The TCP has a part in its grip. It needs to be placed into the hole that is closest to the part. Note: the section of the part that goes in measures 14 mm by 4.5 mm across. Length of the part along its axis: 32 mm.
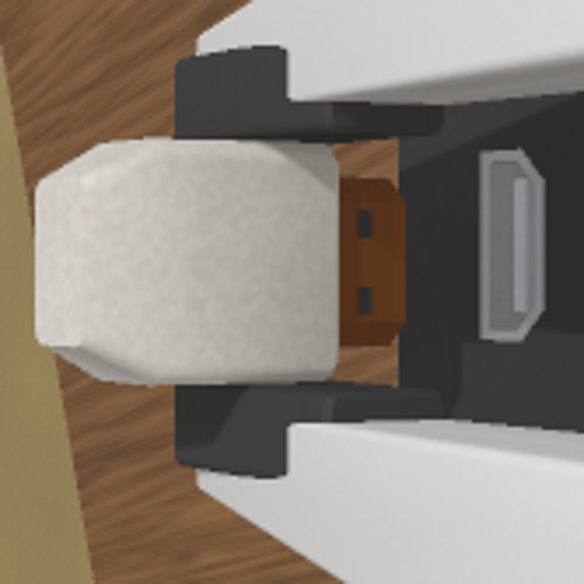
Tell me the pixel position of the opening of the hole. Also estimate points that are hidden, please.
[512, 245]
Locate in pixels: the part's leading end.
[387, 262]
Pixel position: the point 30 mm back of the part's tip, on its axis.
[77, 261]
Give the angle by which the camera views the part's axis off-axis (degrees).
47 degrees
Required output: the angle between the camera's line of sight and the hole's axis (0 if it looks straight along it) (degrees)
45 degrees
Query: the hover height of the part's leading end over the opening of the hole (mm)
11 mm
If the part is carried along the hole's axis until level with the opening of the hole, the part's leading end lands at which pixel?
[494, 262]
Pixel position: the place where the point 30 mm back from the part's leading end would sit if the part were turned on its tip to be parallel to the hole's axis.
[71, 262]
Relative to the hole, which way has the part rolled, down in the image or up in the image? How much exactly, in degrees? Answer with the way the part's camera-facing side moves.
0 degrees
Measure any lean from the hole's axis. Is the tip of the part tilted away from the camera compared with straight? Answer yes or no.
yes
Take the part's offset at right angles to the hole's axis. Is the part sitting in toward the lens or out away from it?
out
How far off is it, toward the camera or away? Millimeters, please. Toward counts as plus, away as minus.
-2 mm
